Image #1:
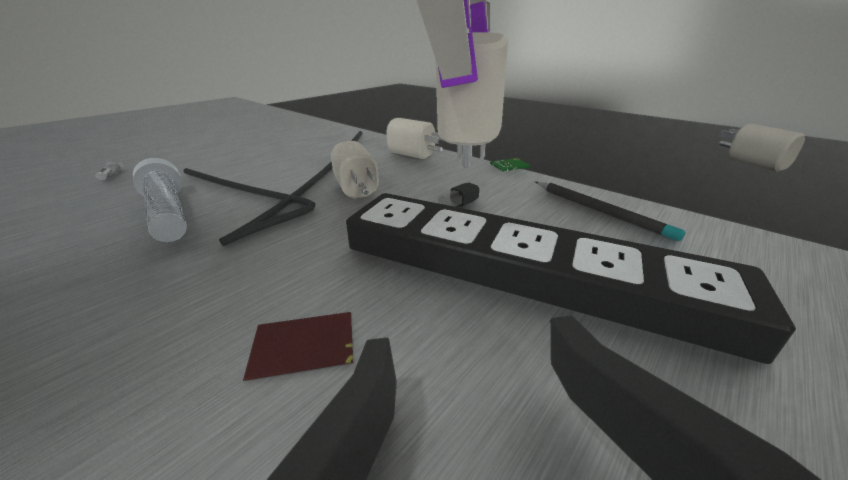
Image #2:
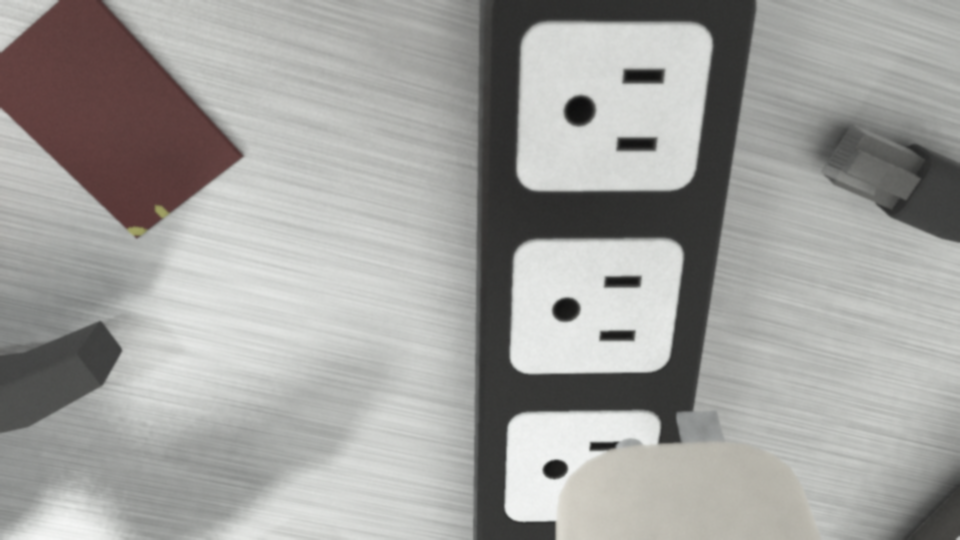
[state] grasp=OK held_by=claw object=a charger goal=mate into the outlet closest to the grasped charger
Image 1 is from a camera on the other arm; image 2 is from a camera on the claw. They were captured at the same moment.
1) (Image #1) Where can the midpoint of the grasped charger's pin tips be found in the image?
(469, 161)
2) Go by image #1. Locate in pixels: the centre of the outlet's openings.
(454, 224)
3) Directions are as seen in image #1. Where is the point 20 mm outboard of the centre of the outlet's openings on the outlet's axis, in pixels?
(455, 193)
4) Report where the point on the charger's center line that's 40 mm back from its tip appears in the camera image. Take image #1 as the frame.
(471, 85)
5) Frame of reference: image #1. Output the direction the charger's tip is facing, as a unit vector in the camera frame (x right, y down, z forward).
[0.05, 0.80, 0.60]
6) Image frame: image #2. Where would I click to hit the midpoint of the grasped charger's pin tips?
(665, 445)
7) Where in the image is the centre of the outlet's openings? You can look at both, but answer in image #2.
(595, 309)
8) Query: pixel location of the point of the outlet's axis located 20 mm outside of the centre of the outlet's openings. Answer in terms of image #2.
(612, 364)
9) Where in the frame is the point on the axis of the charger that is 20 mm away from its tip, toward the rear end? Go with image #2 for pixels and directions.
(680, 532)
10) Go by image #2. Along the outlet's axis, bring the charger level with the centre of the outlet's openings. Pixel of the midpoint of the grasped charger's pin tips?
(623, 328)
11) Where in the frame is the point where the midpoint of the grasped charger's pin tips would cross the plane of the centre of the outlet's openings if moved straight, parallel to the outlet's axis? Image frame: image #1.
(465, 221)
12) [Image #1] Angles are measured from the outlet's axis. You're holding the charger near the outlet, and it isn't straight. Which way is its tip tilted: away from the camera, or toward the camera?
away
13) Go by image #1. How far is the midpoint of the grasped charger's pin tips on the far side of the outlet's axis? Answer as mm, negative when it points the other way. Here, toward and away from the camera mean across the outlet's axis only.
4
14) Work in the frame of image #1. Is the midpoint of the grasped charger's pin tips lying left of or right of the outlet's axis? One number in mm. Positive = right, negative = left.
6
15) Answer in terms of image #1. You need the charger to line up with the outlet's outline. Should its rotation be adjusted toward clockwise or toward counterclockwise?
It should be adjusted toward clockwise.
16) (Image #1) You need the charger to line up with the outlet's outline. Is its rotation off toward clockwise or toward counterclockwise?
It's off toward counterclockwise.
